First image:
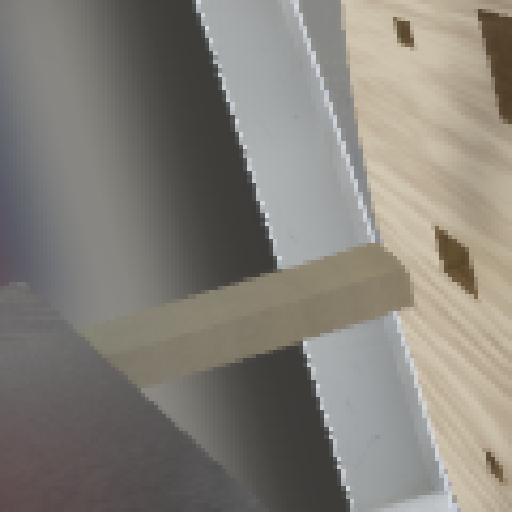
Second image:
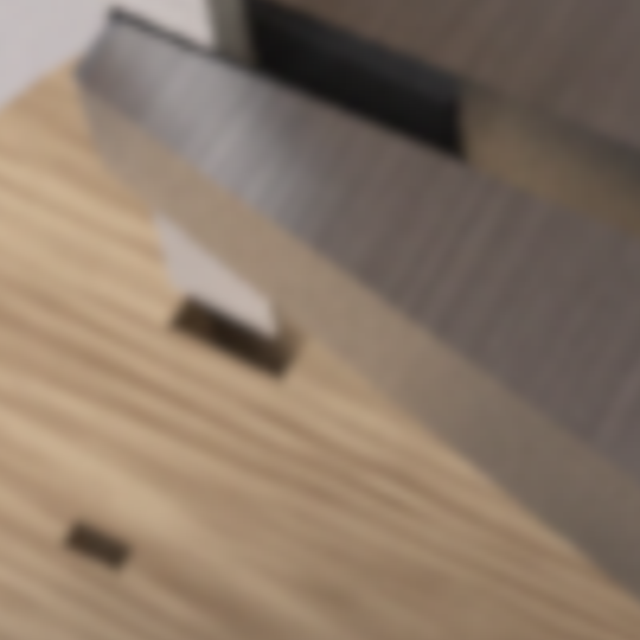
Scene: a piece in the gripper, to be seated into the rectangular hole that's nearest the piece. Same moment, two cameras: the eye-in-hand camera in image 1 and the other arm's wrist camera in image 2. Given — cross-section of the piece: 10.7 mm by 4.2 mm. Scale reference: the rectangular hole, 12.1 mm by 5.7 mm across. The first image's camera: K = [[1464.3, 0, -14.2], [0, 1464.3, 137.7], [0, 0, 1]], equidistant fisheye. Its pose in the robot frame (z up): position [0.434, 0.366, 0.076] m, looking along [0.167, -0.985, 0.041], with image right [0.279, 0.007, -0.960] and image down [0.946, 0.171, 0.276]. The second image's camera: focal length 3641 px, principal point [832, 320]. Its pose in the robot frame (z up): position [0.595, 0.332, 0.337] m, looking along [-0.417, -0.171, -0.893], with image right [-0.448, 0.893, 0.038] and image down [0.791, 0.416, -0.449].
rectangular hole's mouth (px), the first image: [455, 261]
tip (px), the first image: [396, 272]
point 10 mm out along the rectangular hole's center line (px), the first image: [363, 289]
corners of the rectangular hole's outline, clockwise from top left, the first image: [432, 221], [468, 249], [479, 303], [442, 271]
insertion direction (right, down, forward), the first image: [0.96, -0.28, -0.04]
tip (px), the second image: [235, 291]
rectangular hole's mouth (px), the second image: [239, 329]
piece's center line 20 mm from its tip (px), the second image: [210, 184]
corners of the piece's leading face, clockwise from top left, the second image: [196, 248], [299, 298], [275, 335], [171, 285]
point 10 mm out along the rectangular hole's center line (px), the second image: [226, 279]
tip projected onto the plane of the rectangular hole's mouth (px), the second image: [242, 323]
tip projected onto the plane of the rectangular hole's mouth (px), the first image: [453, 254]
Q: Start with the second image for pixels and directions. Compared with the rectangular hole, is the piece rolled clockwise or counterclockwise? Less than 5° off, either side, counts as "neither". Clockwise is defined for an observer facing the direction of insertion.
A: neither
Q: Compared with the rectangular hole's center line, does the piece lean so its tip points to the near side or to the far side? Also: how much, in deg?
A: 0°
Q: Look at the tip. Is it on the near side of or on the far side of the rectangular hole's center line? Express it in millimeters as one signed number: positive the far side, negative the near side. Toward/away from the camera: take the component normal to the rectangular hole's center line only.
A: 0.6
